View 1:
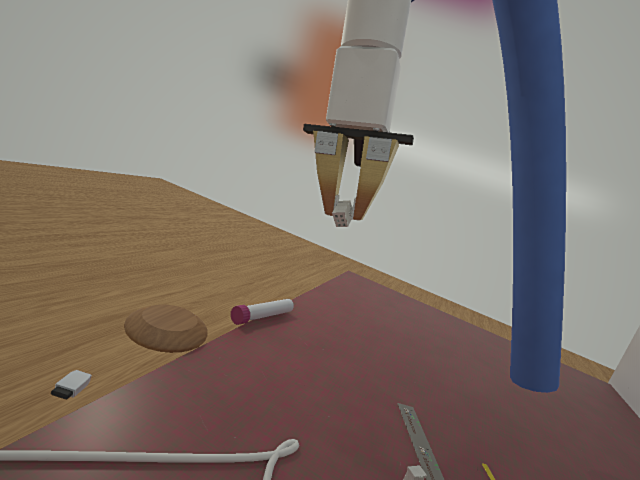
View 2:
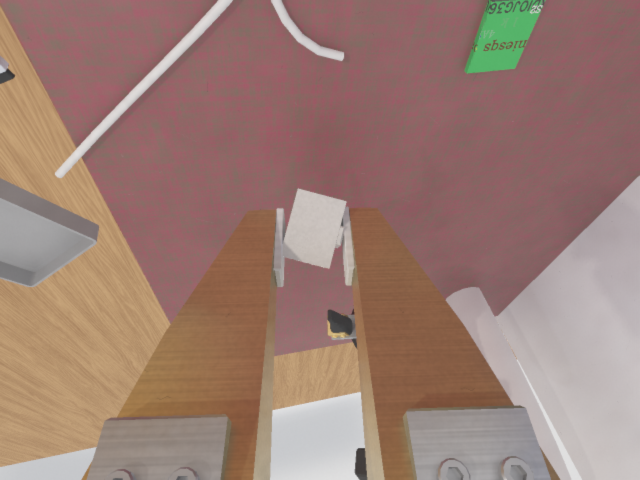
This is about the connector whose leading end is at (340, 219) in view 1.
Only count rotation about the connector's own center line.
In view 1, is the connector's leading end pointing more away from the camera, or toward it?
Toward
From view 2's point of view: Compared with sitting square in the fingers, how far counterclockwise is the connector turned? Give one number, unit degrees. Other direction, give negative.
-15.9
